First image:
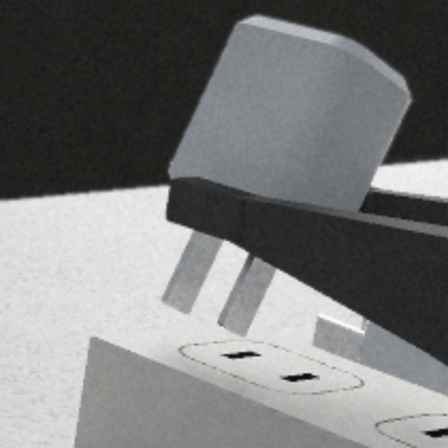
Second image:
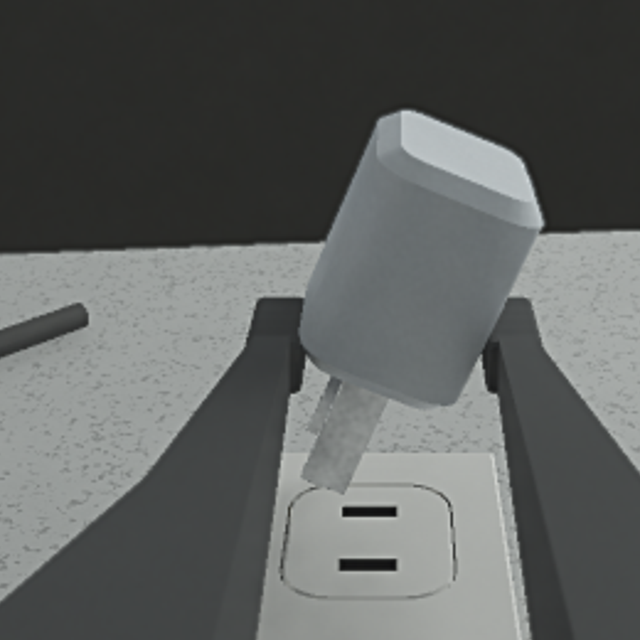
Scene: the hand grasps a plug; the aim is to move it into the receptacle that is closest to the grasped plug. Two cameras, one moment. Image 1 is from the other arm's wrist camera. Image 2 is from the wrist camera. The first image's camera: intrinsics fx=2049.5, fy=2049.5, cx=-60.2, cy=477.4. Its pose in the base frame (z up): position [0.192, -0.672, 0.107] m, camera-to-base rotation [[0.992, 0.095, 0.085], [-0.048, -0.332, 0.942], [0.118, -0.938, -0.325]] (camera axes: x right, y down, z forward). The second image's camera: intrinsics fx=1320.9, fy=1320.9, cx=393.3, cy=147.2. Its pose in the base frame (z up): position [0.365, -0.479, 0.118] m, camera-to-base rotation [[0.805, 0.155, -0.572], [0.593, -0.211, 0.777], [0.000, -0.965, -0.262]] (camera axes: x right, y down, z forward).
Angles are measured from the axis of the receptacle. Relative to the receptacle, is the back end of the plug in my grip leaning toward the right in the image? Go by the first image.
Yes
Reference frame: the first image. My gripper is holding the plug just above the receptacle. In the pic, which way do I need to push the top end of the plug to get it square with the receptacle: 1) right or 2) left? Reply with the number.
2
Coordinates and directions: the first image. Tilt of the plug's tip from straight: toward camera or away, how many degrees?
Toward, 17°
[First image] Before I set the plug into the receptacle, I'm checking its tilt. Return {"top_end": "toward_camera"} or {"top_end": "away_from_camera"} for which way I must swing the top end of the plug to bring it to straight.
{"top_end": "toward_camera"}
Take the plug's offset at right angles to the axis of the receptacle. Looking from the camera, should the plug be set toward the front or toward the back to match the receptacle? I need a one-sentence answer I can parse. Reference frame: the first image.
It should be set toward the front.
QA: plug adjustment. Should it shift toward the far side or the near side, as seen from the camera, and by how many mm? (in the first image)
Near side, 2 mm
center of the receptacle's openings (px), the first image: (270, 366)
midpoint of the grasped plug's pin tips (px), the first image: (201, 319)
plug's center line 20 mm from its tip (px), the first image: (254, 206)
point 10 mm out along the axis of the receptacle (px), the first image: (281, 306)
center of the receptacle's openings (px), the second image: (369, 537)
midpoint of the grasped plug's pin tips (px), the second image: (324, 461)
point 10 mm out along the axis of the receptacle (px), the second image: (368, 468)
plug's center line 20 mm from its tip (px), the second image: (380, 338)
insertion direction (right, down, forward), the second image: [0.00, 0.97, 0.26]
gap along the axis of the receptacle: 5 mm
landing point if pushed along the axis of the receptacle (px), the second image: (324, 495)
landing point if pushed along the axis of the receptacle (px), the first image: (196, 351)
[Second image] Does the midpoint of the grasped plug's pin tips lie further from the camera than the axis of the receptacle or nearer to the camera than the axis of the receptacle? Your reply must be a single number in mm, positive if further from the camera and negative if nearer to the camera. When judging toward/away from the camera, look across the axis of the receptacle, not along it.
+11
